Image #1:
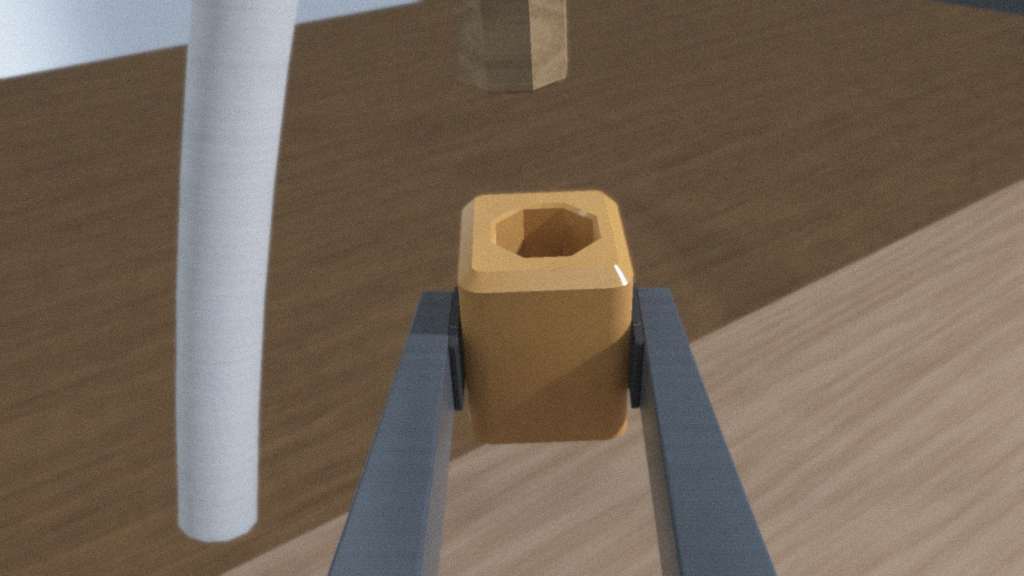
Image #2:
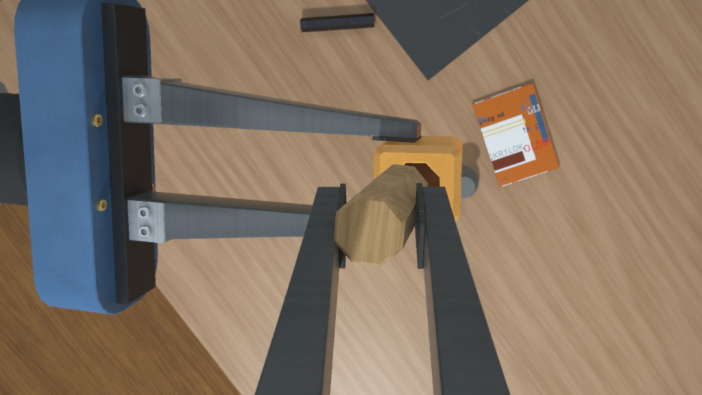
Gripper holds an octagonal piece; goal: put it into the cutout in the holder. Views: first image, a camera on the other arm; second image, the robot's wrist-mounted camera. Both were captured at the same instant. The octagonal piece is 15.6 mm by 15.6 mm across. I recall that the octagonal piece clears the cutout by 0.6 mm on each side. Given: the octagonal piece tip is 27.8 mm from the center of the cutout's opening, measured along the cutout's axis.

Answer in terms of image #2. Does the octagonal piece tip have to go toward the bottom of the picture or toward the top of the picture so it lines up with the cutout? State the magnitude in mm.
down, 4.2 mm

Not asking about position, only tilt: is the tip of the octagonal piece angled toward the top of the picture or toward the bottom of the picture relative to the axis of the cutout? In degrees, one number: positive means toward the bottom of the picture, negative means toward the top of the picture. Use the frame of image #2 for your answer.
1.4

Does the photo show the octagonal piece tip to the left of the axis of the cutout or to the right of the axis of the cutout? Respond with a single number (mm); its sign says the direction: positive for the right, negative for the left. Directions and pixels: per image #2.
-2.1

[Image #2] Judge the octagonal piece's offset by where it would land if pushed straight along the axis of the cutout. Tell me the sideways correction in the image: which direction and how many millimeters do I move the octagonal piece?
Right, 2.1 mm

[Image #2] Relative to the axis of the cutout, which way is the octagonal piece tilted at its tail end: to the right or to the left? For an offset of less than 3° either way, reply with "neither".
neither

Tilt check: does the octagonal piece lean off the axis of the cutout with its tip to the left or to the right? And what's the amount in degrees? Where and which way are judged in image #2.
right, 1.5°
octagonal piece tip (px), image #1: (514, 75)
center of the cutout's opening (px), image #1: (544, 228)
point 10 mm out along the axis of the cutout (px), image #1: (543, 175)
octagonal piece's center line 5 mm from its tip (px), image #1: (512, 42)
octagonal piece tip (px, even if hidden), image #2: (401, 189)
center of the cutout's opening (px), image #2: (415, 187)
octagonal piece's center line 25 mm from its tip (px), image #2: (389, 205)
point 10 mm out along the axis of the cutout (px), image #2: (413, 192)
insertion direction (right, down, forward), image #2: [0.18, -0.20, 0.96]
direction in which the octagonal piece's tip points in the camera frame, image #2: [0.21, -0.17, 0.96]
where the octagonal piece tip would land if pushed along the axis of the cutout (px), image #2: (409, 175)
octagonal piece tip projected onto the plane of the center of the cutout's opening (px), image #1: (520, 236)

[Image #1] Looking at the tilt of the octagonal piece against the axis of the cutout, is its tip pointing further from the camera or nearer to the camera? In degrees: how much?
further, 1.5°
